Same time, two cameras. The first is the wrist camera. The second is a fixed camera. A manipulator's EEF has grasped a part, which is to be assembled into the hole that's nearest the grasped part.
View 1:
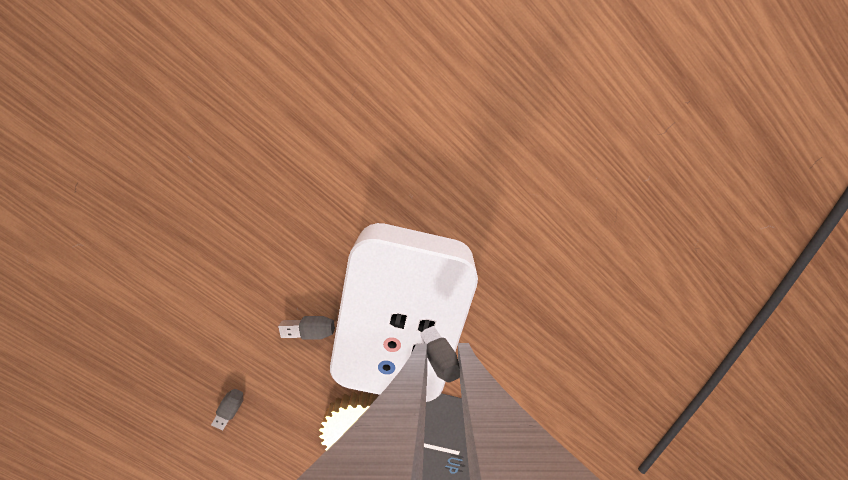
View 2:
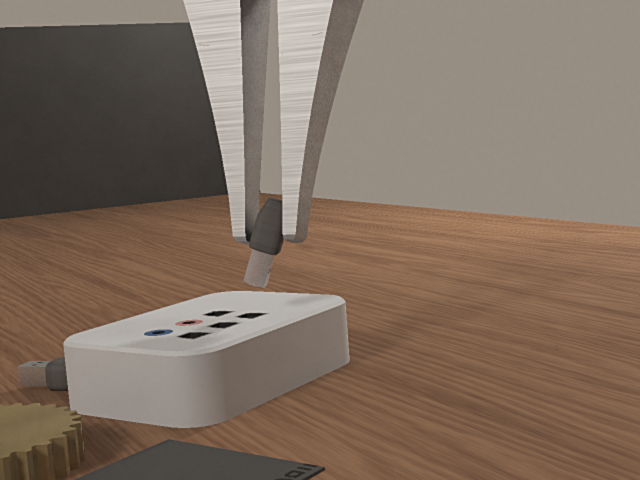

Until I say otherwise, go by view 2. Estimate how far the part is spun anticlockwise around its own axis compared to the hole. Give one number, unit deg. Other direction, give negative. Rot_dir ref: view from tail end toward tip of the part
27

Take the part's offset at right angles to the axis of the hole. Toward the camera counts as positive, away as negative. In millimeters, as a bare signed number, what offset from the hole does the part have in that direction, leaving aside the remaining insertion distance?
-1.8

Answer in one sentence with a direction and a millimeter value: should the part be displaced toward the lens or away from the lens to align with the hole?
It should be displaced 1.8 mm toward the lens.

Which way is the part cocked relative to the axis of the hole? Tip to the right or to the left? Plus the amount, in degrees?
left, 20°

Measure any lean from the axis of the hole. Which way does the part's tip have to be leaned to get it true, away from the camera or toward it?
Toward

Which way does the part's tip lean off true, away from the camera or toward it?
Away
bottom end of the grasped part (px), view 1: [428, 335]
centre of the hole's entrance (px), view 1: [426, 326]
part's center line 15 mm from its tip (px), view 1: [439, 353]
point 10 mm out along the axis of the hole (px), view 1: [425, 339]
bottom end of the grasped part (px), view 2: [254, 283]
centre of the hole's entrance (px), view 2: [250, 315]
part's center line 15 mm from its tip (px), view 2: [266, 241]
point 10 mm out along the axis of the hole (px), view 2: [248, 286]
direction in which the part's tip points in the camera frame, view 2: [-0.27, 0.95, 0.15]
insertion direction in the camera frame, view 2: [0.07, 0.99, 0.12]
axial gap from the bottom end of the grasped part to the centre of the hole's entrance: 10.4 mm
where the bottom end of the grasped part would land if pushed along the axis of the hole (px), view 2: [257, 313]
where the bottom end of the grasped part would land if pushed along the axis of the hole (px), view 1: [428, 322]

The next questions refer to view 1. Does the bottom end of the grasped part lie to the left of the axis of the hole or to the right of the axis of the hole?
right

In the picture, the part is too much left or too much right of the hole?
Too much right
